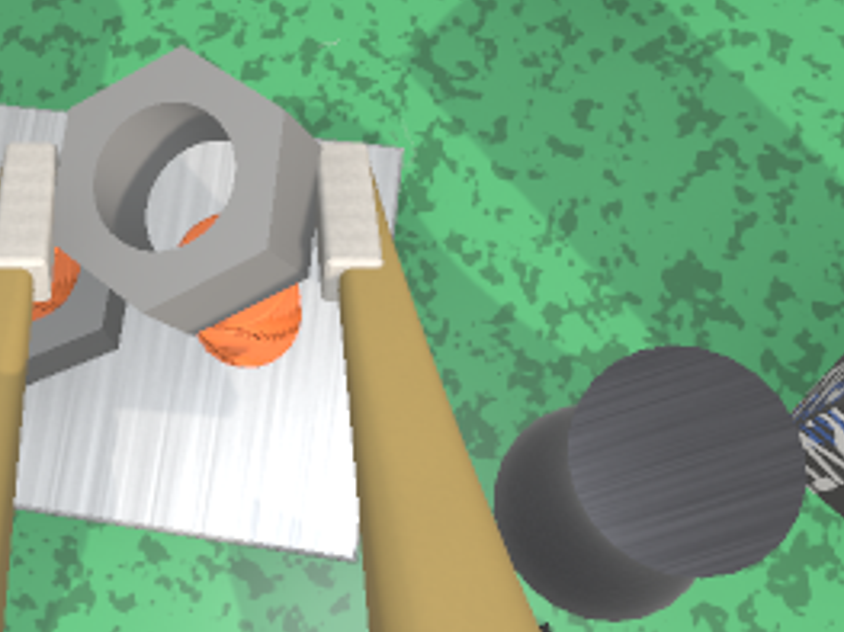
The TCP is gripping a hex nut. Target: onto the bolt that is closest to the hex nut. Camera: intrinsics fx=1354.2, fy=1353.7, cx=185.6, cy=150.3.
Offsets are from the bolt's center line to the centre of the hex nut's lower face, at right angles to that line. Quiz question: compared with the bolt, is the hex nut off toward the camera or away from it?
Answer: Away from it
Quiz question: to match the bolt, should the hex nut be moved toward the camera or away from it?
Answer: Toward it
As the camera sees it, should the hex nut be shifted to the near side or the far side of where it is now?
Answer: the near side
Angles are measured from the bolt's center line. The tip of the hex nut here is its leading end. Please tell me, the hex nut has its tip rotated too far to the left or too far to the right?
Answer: Too far to the right.
